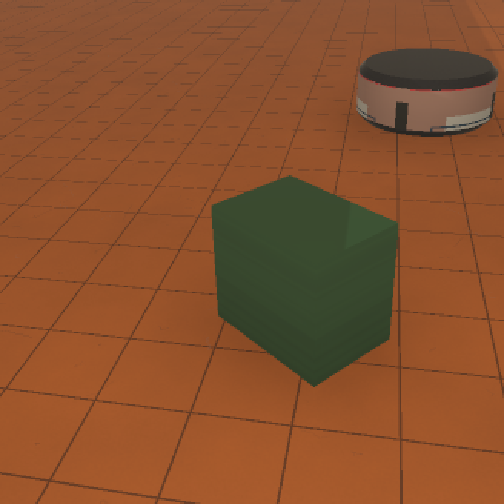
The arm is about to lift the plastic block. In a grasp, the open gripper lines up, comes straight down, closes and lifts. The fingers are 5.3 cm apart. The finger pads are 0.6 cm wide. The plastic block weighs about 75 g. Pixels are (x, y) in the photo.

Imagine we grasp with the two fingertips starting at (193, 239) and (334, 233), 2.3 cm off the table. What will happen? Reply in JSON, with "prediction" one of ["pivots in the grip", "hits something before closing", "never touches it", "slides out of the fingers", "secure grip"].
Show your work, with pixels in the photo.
Way in: clear.
The fingers overlap it by 2.2 cm from their tips.
They meet a corner or a slope.
That's too steep for friction to hold.
Answer: {"prediction": "slides out of the fingers"}
